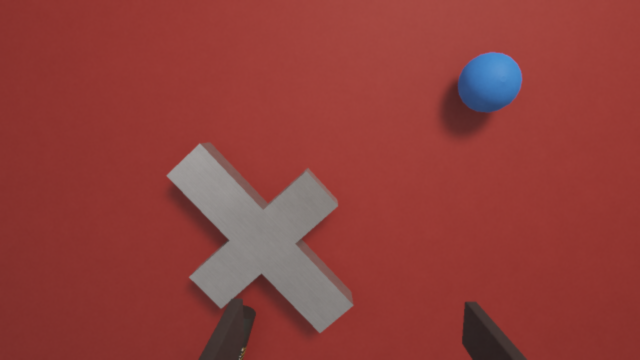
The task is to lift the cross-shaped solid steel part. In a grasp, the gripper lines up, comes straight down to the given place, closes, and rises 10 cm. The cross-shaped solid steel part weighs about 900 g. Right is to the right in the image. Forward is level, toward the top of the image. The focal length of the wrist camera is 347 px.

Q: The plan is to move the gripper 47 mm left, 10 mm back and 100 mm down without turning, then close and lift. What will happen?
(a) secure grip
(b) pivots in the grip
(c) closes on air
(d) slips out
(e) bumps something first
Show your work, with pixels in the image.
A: Open fingertips: (204, 245) and (318, 246)
Their height above the table: 23 mm
Way in: clear.
Between the pads: nothing. They close 4 mm short of it.
Answer: c

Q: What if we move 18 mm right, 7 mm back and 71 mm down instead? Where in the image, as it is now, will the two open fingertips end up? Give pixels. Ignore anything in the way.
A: (309, 257) and (441, 258)

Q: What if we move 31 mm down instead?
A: (261, 278) and (432, 280)

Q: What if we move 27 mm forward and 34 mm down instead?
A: (260, 210) and (432, 212)
